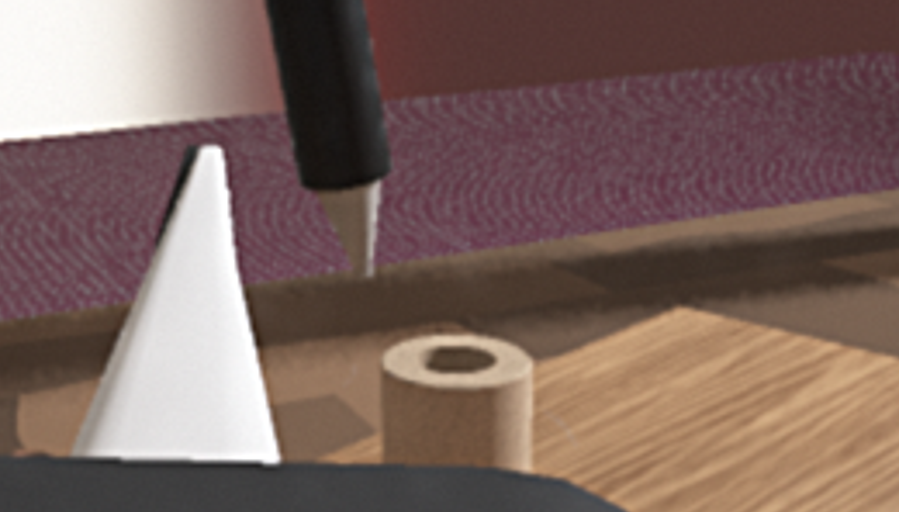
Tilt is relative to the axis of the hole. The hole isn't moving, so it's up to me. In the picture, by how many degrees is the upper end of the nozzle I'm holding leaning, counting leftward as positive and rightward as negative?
9°
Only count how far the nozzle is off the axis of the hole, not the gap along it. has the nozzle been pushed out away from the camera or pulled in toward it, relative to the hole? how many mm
pushed out away from the camera, 2.9 mm
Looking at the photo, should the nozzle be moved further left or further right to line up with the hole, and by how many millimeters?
Further right, 15.6 mm
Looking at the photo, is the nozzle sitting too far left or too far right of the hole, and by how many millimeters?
Too far left, 15.6 mm
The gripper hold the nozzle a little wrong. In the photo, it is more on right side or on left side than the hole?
Left side
